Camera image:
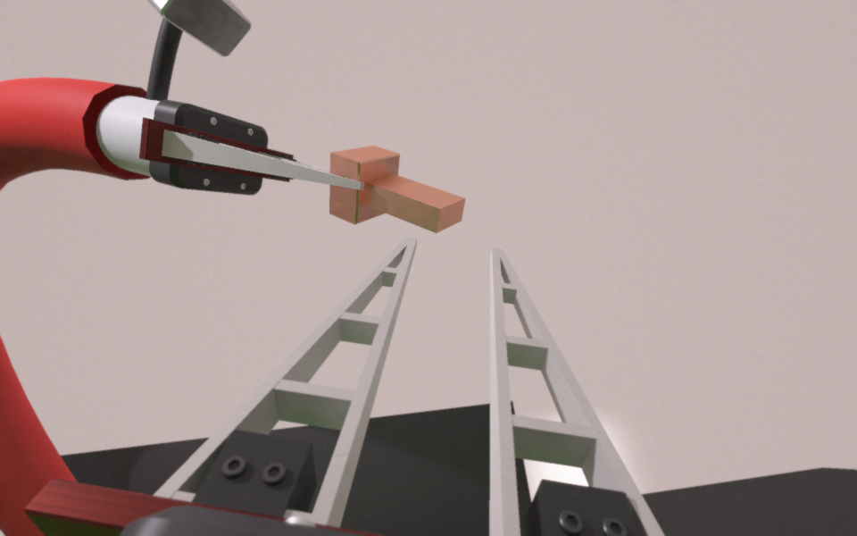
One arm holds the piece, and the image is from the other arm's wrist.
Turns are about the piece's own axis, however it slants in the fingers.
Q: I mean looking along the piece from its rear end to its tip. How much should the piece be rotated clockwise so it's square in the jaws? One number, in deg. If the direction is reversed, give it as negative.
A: -19
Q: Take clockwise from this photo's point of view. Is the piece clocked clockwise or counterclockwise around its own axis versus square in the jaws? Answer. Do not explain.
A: Counterclockwise
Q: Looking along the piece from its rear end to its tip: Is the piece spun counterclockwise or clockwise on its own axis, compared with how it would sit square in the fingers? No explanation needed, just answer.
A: Clockwise
